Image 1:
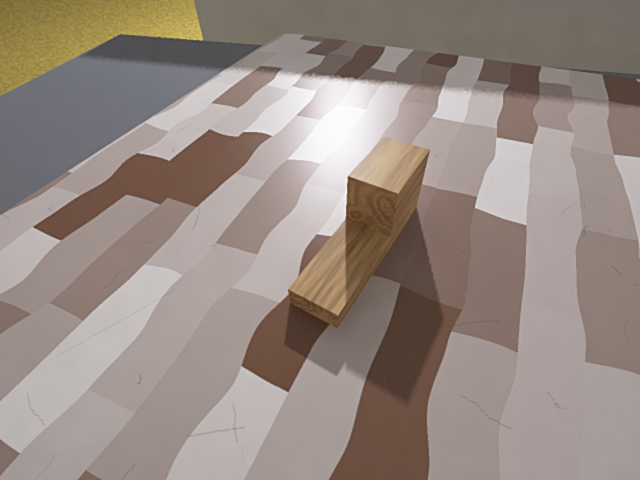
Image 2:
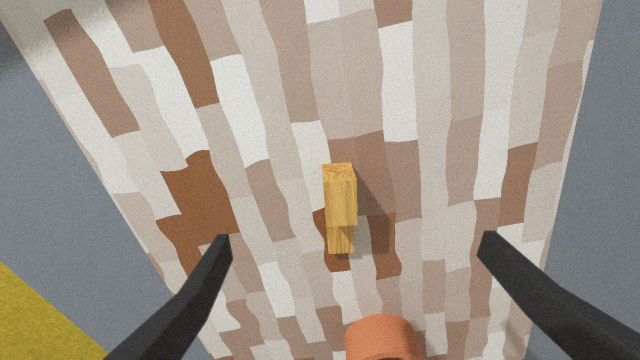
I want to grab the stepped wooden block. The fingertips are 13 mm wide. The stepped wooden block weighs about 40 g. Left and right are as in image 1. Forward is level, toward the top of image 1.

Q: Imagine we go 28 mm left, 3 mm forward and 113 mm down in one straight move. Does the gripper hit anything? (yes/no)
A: no
